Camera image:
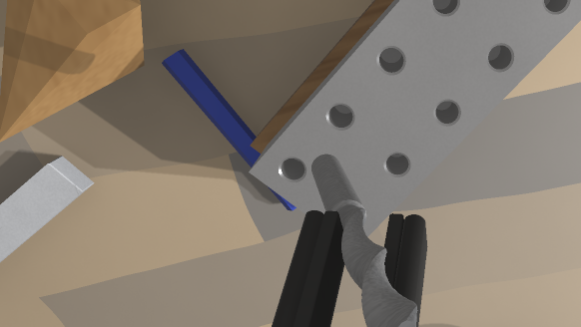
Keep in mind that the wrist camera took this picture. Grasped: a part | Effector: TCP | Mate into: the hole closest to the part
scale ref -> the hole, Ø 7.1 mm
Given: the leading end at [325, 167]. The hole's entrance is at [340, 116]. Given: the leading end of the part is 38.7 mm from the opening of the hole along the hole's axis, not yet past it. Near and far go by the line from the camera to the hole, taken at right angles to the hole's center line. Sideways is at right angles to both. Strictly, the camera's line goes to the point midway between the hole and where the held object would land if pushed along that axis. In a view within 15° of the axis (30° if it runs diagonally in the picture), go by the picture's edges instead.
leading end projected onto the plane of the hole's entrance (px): [339, 123]
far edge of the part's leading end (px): [322, 178]
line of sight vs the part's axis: 18°
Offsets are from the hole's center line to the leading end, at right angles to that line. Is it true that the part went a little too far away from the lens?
Yes
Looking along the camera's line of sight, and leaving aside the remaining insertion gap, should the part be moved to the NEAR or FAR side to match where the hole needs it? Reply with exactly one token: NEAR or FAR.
NEAR
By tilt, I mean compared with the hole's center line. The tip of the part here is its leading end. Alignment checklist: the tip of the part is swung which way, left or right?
left
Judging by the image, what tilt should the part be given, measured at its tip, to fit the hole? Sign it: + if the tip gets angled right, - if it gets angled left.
12°
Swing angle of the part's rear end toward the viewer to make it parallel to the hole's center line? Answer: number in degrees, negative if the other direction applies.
-7
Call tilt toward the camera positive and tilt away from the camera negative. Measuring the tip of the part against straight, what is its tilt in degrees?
-7°
